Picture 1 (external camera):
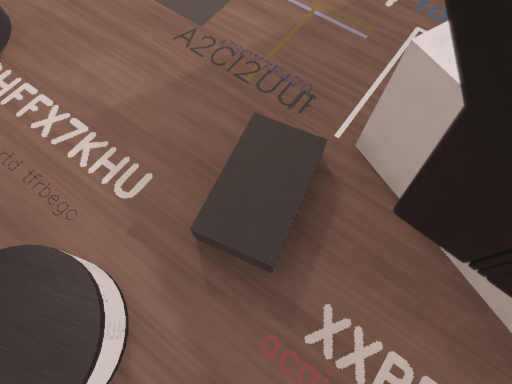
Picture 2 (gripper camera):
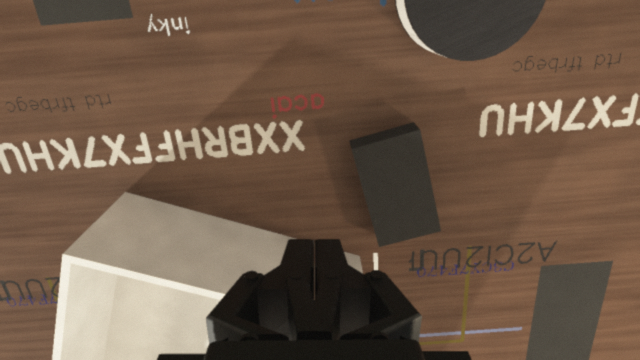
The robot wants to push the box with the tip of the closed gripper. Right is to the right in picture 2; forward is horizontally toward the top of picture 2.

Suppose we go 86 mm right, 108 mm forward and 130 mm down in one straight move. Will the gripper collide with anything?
Yes.
